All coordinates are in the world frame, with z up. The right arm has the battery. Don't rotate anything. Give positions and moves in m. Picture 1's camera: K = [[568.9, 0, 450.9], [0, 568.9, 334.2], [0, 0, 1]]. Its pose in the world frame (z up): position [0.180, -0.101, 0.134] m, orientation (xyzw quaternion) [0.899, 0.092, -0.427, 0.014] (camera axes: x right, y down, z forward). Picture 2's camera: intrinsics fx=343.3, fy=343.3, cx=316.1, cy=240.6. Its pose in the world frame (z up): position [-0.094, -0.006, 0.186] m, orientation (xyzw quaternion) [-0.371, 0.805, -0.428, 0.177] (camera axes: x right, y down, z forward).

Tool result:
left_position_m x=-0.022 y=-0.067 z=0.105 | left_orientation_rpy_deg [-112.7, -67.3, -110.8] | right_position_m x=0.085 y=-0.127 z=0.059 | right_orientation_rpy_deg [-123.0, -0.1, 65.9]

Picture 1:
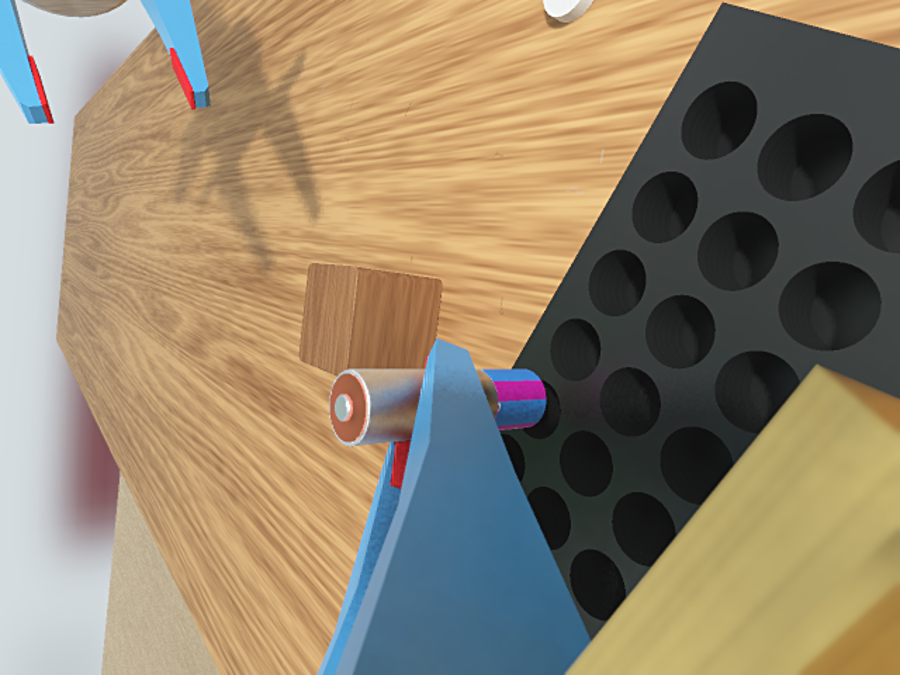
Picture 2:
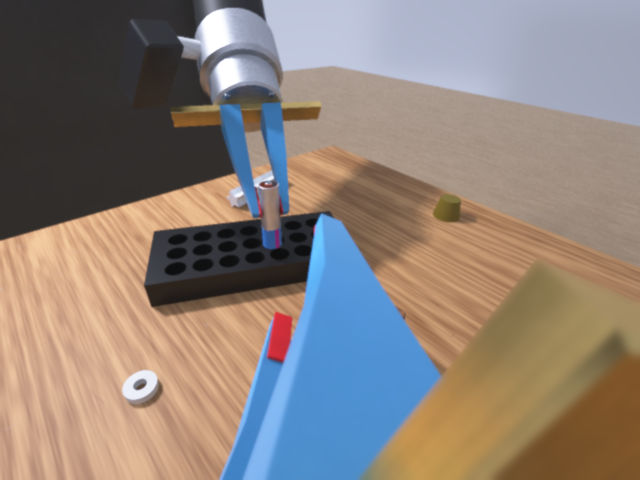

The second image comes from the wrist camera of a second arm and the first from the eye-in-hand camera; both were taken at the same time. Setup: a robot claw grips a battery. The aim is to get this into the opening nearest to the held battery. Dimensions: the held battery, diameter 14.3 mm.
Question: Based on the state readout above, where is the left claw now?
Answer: x=-0.022 y=-0.067 z=0.105
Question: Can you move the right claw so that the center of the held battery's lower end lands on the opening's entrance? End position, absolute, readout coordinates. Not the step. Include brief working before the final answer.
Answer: Now at x=0.085 y=-0.127 z=0.059
Move by x=-0.003 y=-0.004 z=-0.009
x: 0.085 - 0.003 = 0.082
y: -0.127 - 0.004 = -0.131
z: 0.059 - 0.009 = 0.050
Answer: x=0.082 y=-0.131 z=0.050
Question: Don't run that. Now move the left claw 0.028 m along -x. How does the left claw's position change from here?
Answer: x=-0.028 y=0.000 z=0.000
